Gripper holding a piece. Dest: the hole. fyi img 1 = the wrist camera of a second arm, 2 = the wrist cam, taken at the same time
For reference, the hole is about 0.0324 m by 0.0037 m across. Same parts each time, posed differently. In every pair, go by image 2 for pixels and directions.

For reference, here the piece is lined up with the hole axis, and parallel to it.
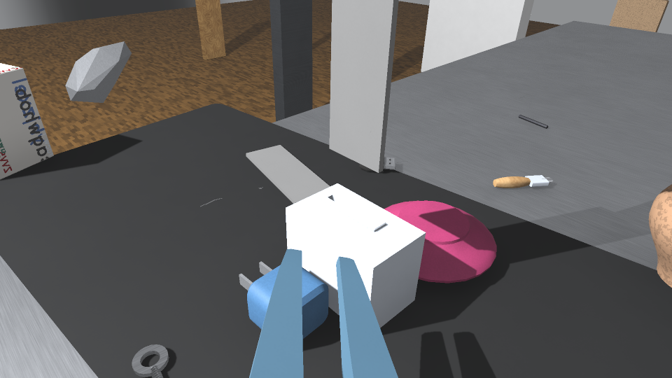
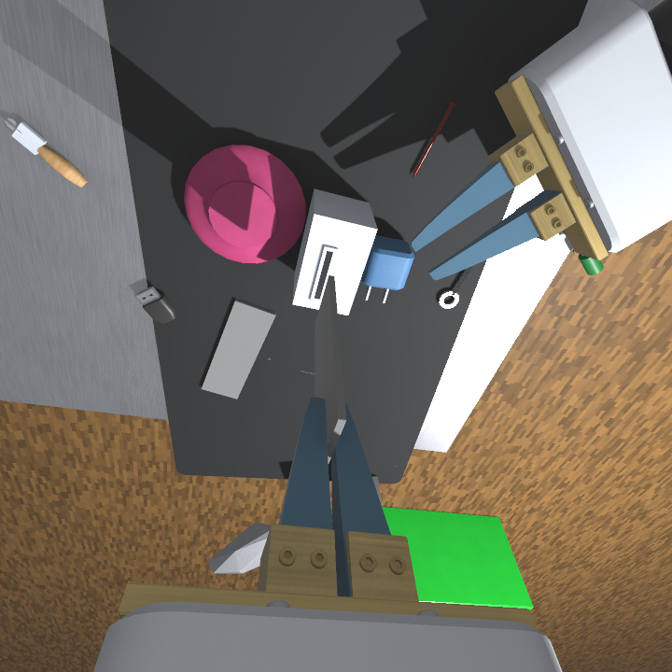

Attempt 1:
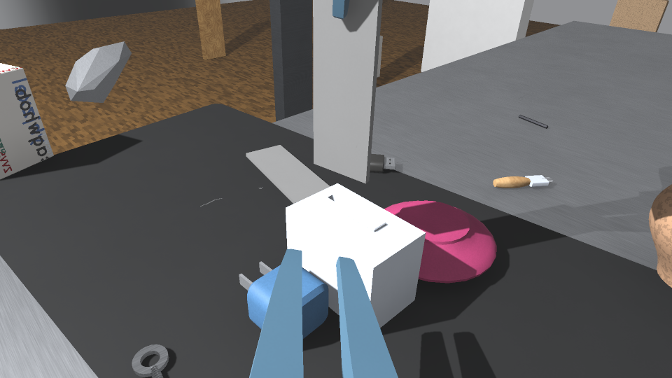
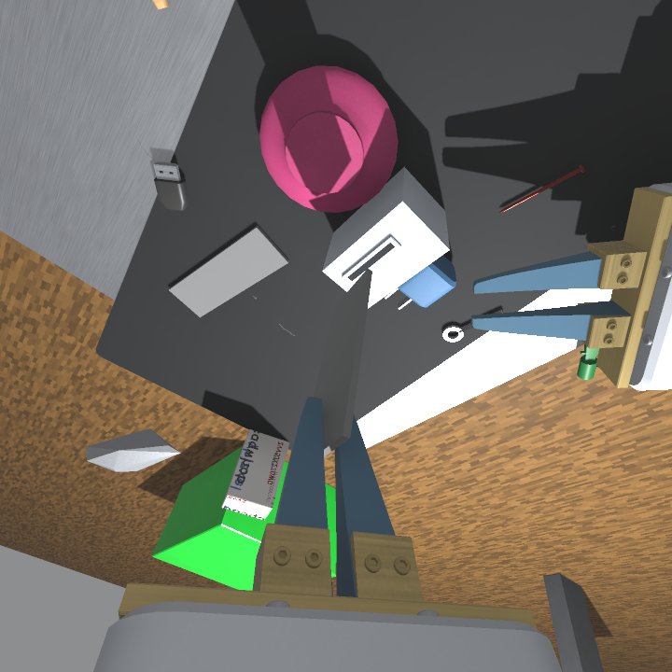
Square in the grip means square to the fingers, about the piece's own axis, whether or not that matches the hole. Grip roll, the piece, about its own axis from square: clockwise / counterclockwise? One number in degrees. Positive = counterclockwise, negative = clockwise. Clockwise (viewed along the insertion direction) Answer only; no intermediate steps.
-17
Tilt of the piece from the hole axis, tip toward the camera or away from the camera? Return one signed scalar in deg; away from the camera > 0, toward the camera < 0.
0
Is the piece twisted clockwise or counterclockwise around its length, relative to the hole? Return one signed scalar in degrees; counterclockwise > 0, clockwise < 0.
10
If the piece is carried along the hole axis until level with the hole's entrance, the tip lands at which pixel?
[355, 272]

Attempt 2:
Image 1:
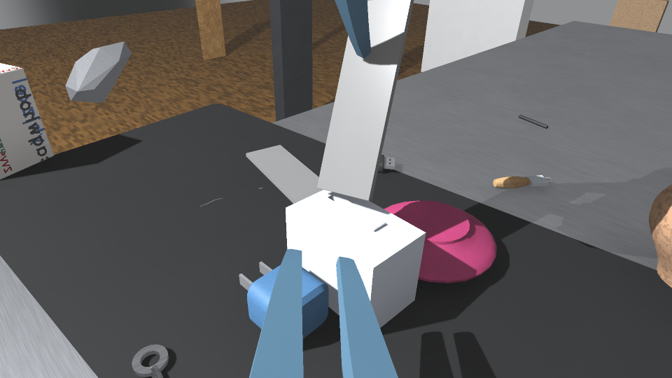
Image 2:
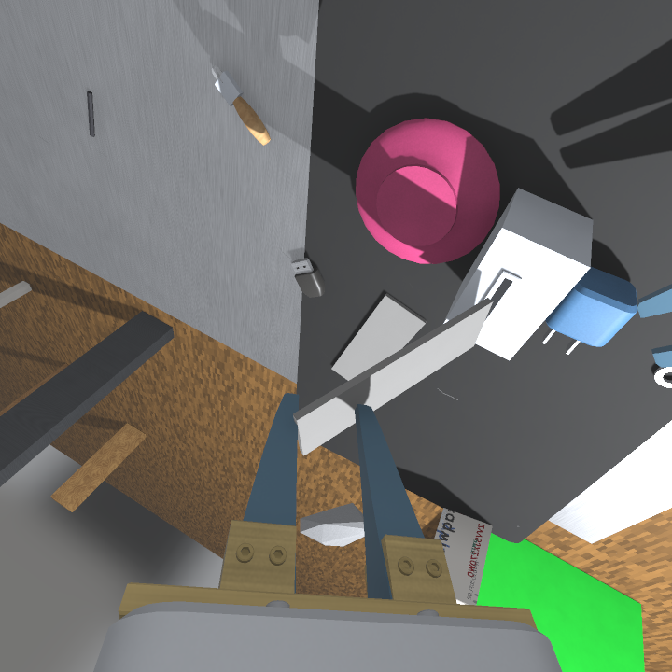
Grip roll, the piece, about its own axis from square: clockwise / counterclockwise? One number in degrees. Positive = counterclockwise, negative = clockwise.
26
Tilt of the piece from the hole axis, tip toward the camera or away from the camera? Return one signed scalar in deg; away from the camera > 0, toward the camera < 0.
-7
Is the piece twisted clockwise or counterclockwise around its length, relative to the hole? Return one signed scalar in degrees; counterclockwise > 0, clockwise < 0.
8
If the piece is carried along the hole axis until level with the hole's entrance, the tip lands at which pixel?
[483, 316]

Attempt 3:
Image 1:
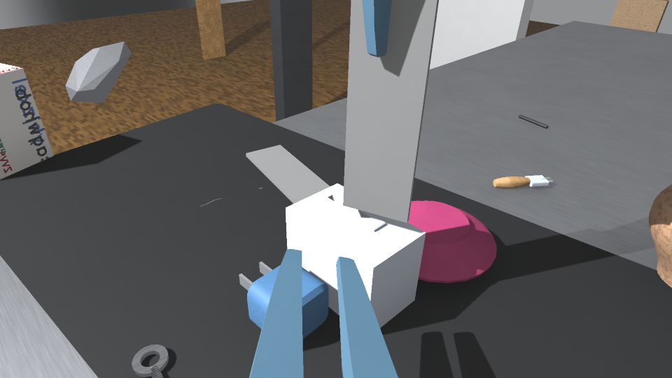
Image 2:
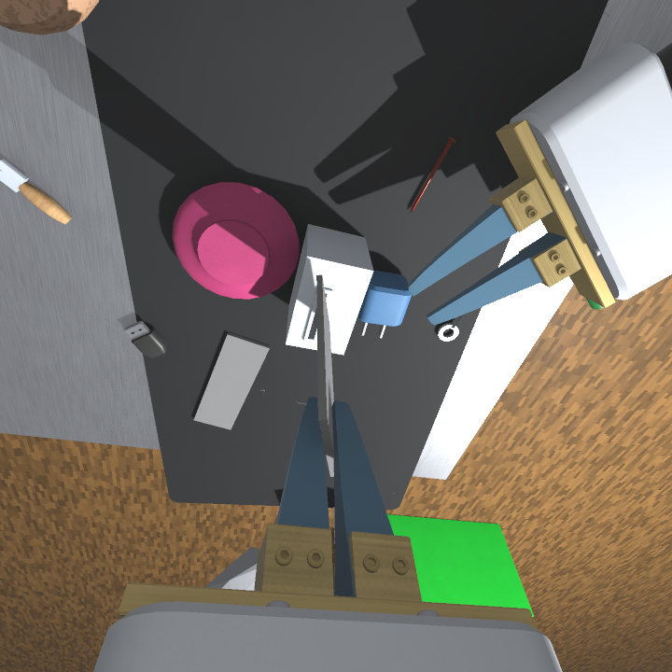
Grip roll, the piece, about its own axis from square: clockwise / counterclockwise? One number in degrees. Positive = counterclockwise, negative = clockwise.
21
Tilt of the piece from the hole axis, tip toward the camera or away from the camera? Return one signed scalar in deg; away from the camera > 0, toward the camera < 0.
0
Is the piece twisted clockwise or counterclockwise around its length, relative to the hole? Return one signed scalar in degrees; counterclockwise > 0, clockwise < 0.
21
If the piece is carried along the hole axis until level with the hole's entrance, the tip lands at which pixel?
[323, 295]

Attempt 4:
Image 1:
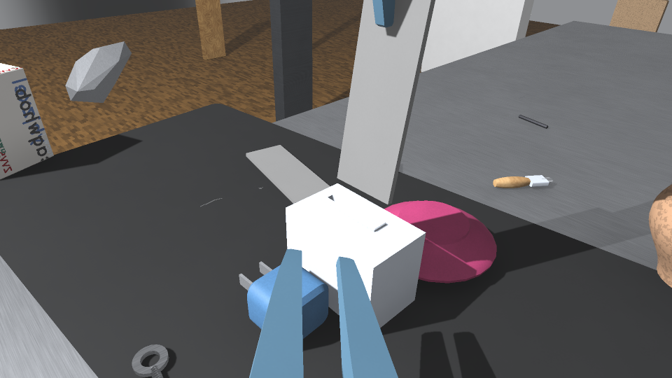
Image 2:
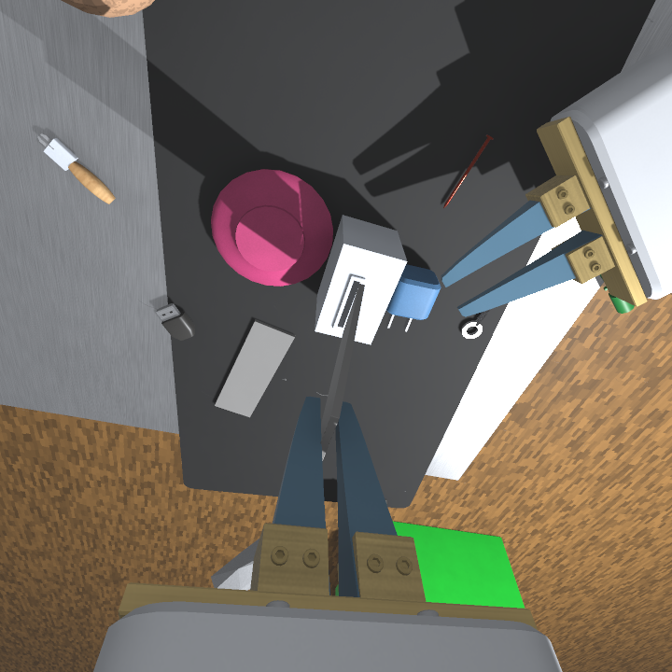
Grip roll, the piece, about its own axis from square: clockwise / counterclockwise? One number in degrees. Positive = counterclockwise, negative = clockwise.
0
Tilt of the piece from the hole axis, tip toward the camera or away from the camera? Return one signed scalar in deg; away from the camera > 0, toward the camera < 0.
3
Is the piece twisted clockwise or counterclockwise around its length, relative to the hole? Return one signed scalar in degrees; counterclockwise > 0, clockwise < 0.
2
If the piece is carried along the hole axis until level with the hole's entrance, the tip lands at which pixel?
[352, 295]

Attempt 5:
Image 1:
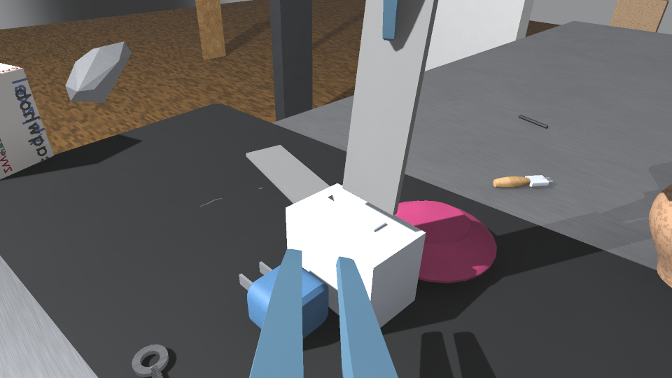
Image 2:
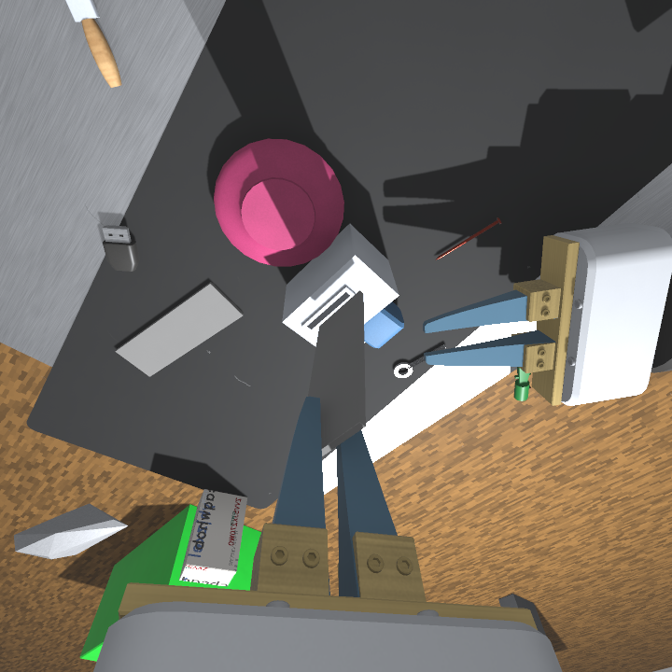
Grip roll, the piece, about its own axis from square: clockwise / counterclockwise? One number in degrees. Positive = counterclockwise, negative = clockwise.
-29
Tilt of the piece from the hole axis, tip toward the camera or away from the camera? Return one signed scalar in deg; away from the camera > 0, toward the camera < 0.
5
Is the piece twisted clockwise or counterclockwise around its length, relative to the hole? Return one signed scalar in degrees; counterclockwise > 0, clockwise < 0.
1
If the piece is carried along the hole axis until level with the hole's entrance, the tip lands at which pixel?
[340, 300]
